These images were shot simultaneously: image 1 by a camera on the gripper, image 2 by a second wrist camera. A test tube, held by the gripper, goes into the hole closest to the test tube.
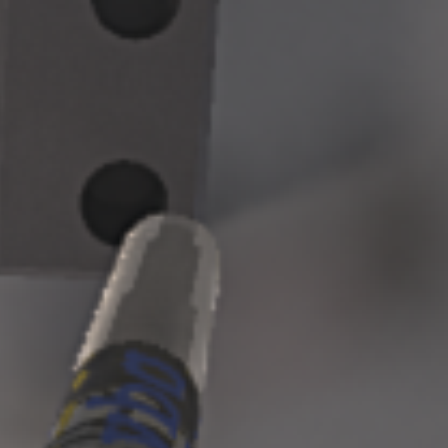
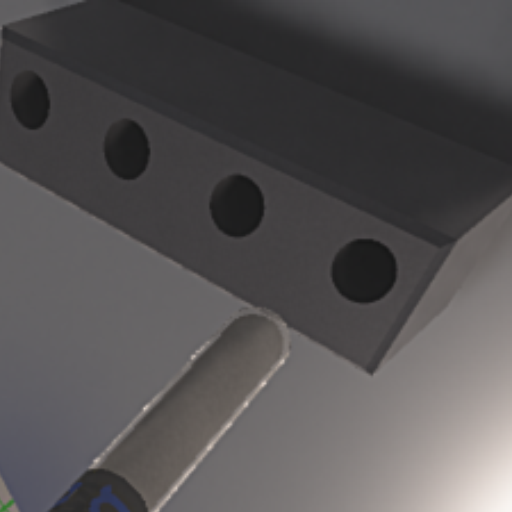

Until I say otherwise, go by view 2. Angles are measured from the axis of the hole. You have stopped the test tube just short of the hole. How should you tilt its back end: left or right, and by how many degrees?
Left, 5°
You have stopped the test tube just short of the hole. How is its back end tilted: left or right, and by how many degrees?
Right, 5°
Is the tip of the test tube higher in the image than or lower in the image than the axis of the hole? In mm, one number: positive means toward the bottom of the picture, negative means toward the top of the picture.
-4.4
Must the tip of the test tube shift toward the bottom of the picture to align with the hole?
yes
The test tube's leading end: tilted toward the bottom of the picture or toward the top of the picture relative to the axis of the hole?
up
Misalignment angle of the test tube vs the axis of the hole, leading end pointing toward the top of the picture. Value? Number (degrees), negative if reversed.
7
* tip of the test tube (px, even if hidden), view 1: (170, 259)
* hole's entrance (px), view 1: (124, 204)
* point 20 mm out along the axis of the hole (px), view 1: (127, 229)
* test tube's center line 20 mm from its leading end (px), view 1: (155, 319)
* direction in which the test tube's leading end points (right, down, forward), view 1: [0.14, -0.25, 0.96]
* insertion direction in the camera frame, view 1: [0.02, -0.16, 0.99]
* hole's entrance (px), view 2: (363, 271)
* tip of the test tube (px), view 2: (260, 335)
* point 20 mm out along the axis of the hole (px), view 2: (310, 312)
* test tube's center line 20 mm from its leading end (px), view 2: (195, 408)
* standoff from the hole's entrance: 39.2 mm
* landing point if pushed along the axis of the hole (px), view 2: (373, 249)
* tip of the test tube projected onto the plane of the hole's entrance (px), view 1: (156, 203)
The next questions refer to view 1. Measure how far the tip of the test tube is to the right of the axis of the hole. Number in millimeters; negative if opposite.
4.4
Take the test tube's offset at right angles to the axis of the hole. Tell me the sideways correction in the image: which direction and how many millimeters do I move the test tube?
Left, 4.4 mm
